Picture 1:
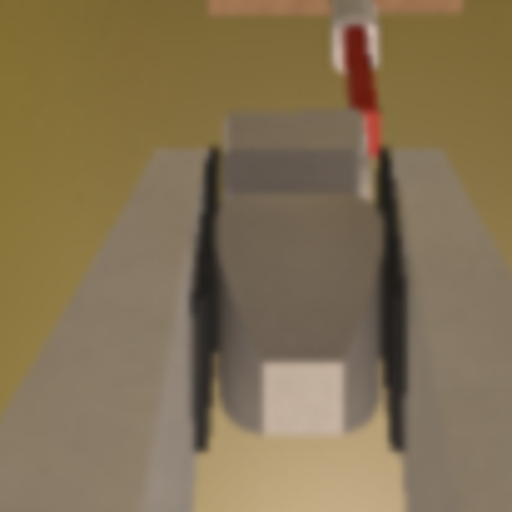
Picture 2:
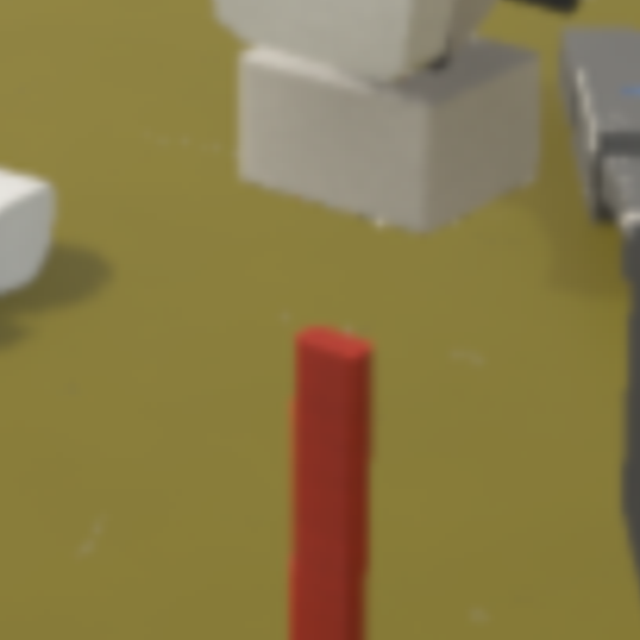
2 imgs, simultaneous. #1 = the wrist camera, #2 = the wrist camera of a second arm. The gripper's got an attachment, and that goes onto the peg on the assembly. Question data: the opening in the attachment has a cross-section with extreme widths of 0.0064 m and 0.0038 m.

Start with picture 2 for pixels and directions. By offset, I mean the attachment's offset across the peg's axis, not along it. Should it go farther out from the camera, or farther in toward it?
Farther in toward the camera, 8 mm.
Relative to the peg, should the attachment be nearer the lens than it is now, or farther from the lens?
Nearer
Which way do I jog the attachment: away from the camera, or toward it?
toward
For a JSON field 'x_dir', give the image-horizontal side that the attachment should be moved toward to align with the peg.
left
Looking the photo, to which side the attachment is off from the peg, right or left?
Right
